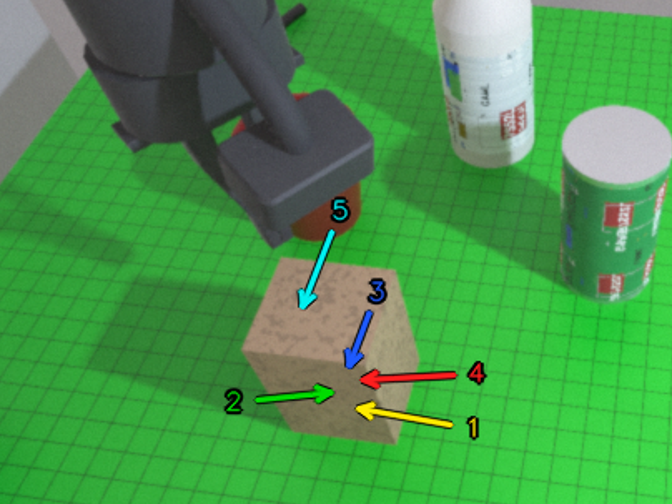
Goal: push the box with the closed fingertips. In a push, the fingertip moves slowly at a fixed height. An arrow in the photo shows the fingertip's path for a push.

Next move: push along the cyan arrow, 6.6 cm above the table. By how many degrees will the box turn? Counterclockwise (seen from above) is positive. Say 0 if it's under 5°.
20
